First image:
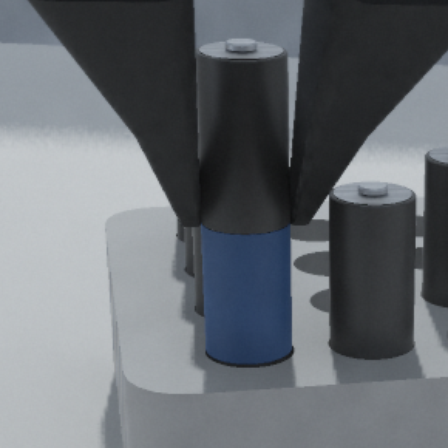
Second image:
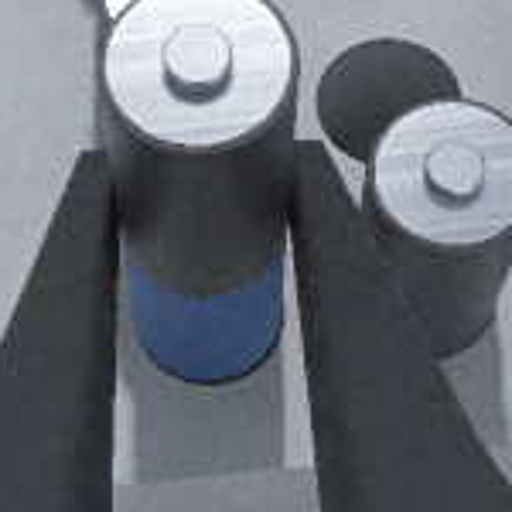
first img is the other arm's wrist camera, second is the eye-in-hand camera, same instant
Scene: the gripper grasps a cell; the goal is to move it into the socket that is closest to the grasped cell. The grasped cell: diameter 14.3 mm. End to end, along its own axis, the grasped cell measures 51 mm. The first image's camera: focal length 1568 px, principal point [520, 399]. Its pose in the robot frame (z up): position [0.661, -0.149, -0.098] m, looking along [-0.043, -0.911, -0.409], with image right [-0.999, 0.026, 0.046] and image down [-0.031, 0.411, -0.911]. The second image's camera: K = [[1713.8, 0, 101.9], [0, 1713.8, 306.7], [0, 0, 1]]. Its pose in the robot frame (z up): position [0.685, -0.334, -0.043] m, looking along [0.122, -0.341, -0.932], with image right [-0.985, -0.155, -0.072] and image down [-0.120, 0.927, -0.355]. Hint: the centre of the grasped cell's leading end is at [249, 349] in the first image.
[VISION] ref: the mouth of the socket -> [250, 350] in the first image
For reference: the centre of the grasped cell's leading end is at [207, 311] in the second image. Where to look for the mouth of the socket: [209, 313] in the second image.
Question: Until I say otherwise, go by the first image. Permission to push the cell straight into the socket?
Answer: Yes. It's lined up and straight, so guide it straight in.
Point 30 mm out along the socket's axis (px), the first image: [245, 176]
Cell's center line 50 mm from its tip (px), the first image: [241, 49]
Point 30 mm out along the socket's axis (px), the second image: [204, 183]
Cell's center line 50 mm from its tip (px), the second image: [197, 62]
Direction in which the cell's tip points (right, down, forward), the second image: [0.07, 0.35, 0.93]
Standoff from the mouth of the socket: 0 mm
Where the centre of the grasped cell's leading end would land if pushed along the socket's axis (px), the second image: [207, 312]
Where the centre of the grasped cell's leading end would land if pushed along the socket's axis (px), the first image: [249, 350]
